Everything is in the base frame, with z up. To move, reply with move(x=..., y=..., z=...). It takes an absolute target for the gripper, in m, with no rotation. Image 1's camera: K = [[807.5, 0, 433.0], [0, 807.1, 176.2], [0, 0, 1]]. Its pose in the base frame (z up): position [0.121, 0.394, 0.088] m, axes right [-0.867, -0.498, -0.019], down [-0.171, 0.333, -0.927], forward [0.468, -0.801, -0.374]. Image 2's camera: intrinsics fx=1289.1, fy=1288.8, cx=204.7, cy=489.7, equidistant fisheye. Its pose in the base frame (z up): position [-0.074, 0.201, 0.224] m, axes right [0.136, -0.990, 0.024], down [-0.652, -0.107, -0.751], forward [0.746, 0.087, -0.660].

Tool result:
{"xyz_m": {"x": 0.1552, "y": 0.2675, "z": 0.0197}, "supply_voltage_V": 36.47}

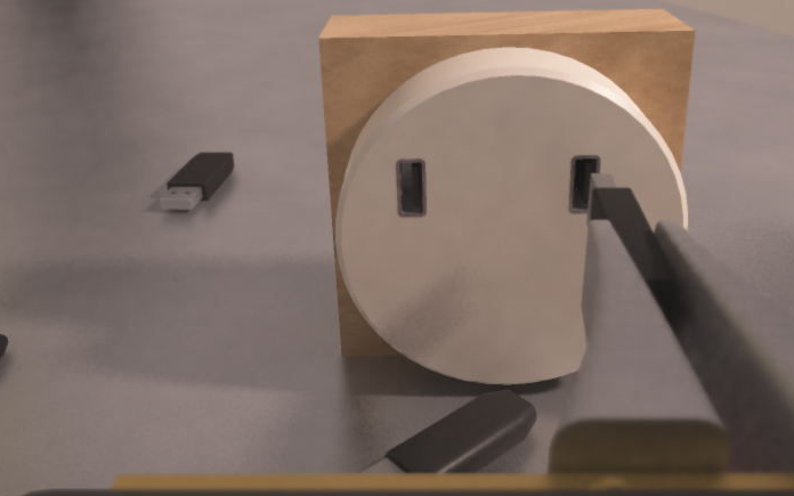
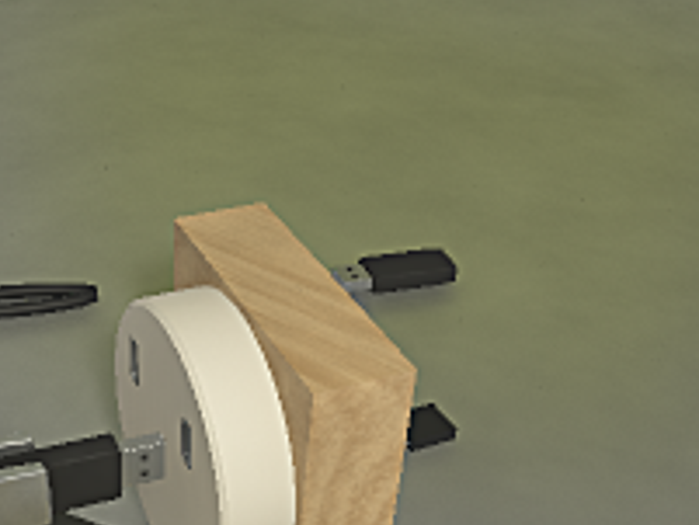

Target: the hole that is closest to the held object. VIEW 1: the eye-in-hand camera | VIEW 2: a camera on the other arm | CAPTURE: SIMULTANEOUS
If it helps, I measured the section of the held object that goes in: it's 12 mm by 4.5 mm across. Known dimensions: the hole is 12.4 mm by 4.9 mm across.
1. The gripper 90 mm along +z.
move(x=0.1552, y=0.2675, z=0.1097)
